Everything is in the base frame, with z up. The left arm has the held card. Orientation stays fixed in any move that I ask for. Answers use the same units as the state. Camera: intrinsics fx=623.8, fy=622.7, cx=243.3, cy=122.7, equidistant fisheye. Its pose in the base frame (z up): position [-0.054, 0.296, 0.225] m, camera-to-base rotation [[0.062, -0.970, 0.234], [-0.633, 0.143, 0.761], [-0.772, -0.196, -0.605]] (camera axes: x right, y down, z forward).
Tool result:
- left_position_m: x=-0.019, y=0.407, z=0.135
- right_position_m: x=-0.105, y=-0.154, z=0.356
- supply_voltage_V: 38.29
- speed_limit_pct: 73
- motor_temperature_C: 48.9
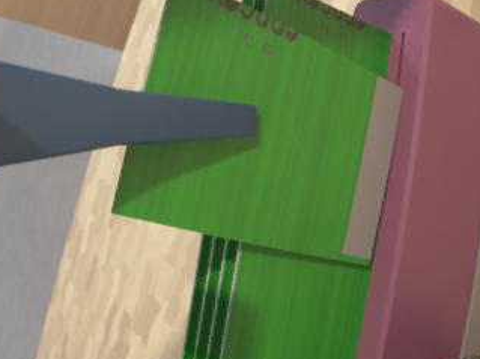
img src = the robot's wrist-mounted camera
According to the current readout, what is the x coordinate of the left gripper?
-0.019
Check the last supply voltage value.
38.29 V
